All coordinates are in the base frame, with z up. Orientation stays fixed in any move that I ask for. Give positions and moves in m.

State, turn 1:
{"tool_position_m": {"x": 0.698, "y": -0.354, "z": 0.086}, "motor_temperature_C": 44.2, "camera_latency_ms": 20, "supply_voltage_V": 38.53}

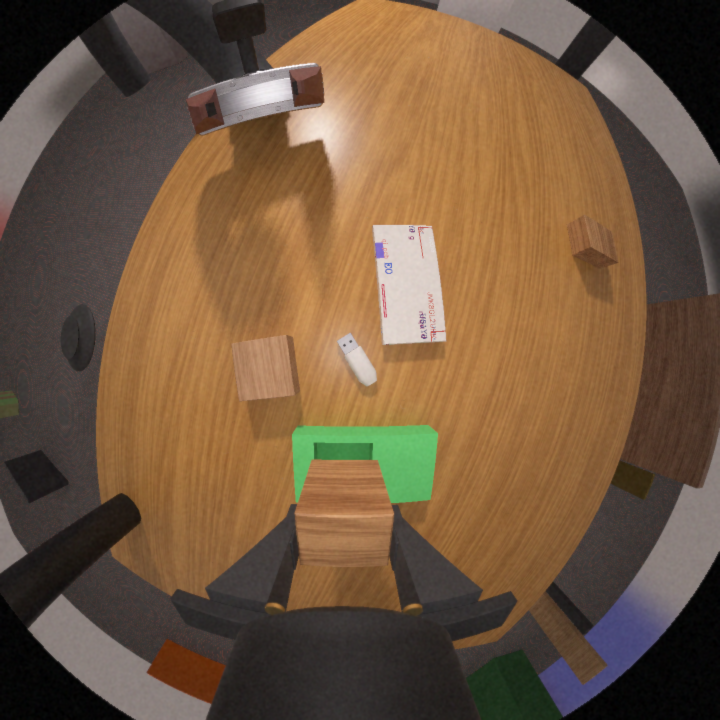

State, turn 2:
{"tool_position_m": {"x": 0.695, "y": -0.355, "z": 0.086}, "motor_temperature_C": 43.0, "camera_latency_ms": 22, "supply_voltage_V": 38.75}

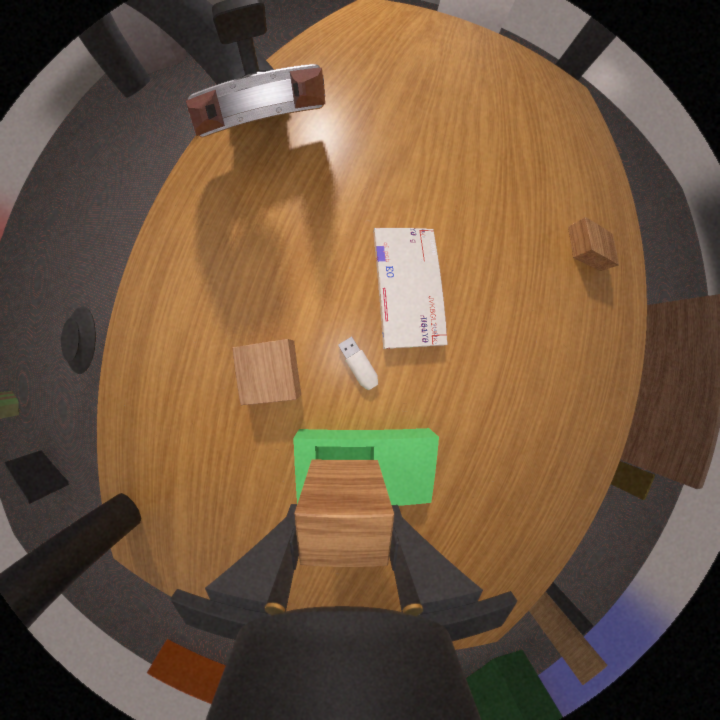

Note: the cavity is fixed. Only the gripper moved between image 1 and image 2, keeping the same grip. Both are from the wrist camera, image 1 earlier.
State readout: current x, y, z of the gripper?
{"x": 0.695, "y": -0.355, "z": 0.086}

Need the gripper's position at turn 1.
{"x": 0.698, "y": -0.354, "z": 0.086}
